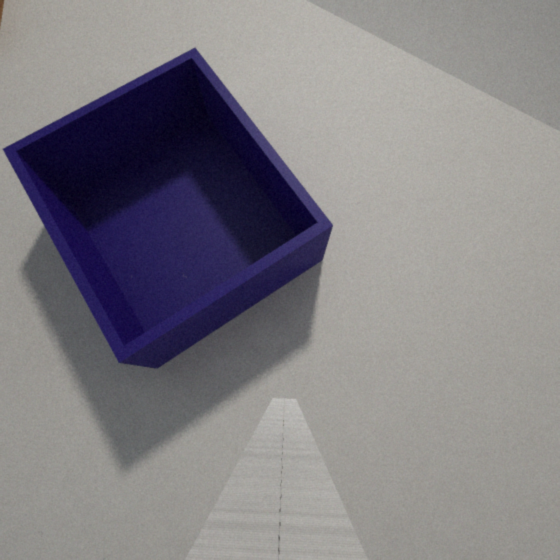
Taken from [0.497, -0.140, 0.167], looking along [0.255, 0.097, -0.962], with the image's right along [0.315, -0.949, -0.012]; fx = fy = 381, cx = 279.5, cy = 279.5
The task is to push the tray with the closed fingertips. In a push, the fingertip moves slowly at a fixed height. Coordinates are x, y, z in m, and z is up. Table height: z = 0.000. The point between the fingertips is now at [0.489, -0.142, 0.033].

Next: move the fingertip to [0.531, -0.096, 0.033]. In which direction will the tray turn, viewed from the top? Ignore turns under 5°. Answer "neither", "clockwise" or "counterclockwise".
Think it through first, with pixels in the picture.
The push goes from [283, 413] to [201, 259].
In the picture, it goes mostly up.
The center of mass is at [179, 214]. Projected to the push's height, it's at [166, 193].
The push's line passes through the center of mass.
Pushing up, through the center of mass, slides it with almost no turn.
Answer: neither

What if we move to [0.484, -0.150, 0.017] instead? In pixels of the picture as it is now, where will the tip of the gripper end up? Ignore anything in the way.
[299, 432]
